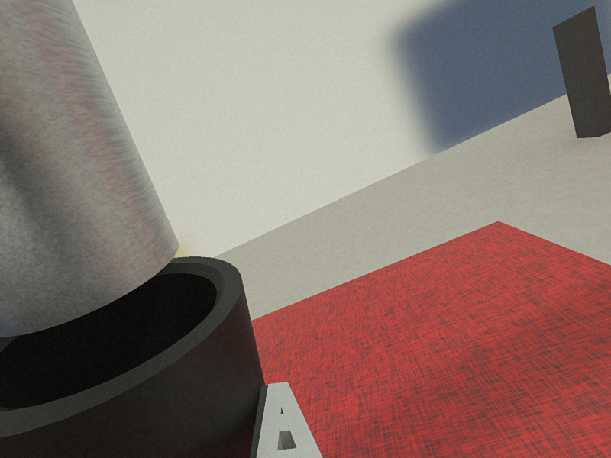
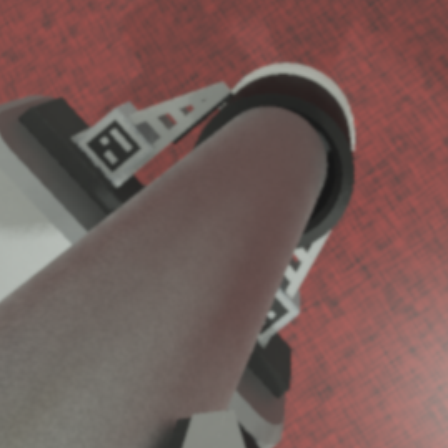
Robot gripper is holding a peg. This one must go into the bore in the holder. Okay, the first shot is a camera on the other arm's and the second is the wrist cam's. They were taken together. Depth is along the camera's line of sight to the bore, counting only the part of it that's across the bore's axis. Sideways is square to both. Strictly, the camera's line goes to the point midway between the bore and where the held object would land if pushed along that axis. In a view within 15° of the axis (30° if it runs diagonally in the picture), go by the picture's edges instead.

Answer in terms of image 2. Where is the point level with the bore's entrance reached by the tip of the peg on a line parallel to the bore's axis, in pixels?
(272, 155)
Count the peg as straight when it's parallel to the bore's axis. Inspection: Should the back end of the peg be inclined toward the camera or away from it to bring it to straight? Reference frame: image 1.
The back end should be inclined 2° away from the camera.
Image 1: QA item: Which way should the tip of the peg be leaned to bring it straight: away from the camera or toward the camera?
The tip should be leaned 2° toward the camera.
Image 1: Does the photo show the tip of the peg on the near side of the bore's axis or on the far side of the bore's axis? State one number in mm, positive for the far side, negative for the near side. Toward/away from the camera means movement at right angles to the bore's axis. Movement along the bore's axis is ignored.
5.5
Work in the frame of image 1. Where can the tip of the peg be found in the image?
(95, 273)
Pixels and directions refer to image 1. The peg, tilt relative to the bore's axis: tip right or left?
Right
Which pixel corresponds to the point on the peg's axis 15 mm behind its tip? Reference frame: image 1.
(50, 199)
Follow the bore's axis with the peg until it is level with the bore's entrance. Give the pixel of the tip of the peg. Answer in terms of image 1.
(106, 301)
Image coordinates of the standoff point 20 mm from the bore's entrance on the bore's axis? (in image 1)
(74, 205)
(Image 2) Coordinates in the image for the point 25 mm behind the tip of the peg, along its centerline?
(244, 195)
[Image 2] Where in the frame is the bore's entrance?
(272, 174)
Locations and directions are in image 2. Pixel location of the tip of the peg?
(270, 162)
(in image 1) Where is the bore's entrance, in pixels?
(116, 309)
